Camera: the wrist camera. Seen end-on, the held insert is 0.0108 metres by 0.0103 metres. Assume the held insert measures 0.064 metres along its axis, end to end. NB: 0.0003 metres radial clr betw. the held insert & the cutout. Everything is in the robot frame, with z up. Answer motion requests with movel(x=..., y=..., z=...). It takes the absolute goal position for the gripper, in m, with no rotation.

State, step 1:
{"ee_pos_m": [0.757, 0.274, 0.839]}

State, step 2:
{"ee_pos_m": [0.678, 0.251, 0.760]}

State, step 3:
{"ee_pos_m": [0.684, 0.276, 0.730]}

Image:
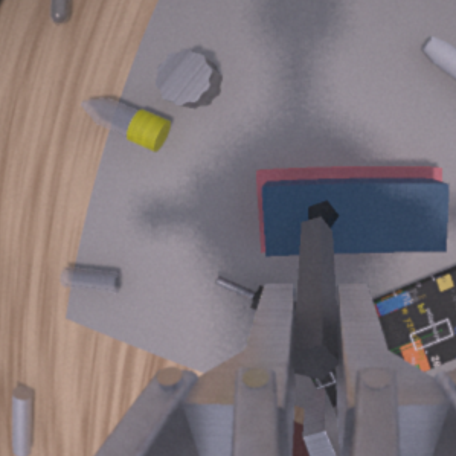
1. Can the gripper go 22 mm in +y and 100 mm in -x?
movel(x=0.584, y=0.298, z=0.730)
